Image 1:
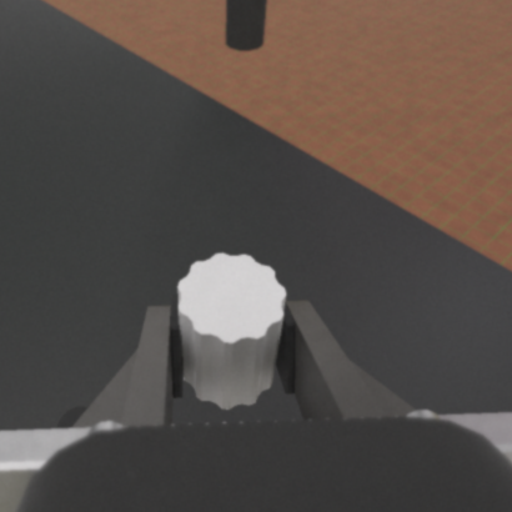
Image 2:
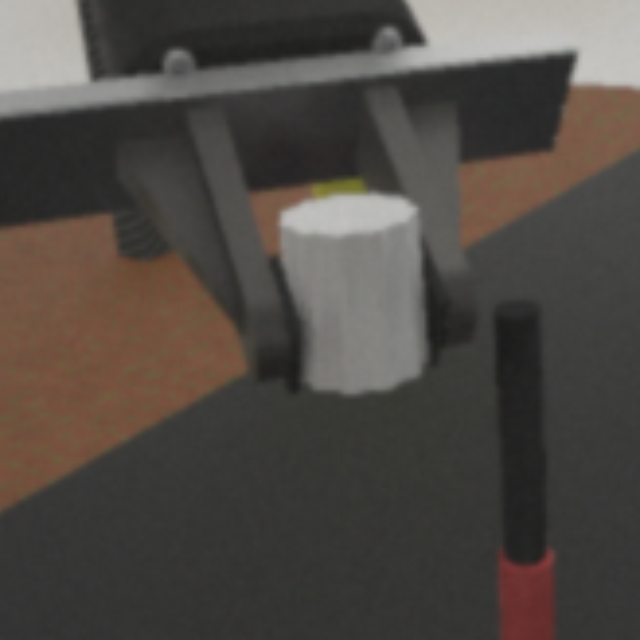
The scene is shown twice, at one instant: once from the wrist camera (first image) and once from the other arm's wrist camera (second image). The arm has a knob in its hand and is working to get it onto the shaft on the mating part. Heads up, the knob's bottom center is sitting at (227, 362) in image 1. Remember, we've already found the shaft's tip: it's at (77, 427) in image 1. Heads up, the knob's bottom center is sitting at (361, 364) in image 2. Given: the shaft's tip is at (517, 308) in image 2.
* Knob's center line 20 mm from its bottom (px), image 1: (230, 305)
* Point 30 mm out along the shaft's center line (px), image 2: (512, 131)
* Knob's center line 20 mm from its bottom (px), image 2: (350, 237)
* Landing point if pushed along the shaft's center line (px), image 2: (361, 369)
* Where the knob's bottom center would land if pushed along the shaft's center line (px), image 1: (227, 364)

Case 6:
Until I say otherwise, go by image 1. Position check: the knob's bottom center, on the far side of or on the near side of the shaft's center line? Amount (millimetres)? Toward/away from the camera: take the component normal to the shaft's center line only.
Far side, 7.0 mm

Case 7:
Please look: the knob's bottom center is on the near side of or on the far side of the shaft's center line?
Far side
